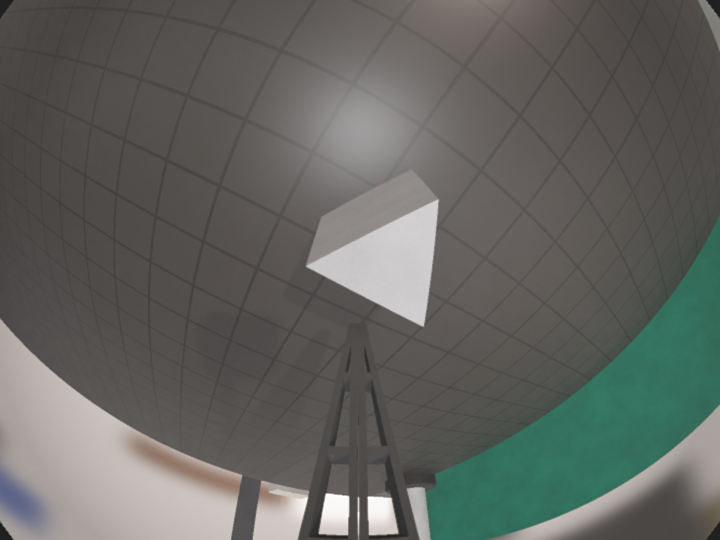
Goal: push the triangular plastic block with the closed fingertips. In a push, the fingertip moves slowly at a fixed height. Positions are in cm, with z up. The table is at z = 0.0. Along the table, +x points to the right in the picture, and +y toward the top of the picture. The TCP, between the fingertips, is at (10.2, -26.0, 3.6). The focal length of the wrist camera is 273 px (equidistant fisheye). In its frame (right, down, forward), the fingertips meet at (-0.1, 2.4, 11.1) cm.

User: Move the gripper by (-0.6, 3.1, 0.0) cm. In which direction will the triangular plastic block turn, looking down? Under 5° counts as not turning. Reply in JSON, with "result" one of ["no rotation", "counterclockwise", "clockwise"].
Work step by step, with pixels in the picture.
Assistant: The push goes from (357, 327) to (341, 261).
In the picture, it goes mostly up.
The center of mass is at (384, 240). Projected to the push's height, it's at (388, 258).
The push's line passes left of the center of mass.
Pushing up, left of the center of mass, turns it clockwise.
Answer: {"result": "clockwise"}

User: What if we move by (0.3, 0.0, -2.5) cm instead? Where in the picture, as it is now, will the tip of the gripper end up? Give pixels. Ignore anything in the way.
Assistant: (364, 290)

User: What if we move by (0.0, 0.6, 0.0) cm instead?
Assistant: (356, 316)

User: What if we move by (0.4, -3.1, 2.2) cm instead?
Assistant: (367, 409)

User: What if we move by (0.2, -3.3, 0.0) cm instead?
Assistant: (362, 373)

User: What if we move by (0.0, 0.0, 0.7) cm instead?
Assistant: (357, 339)
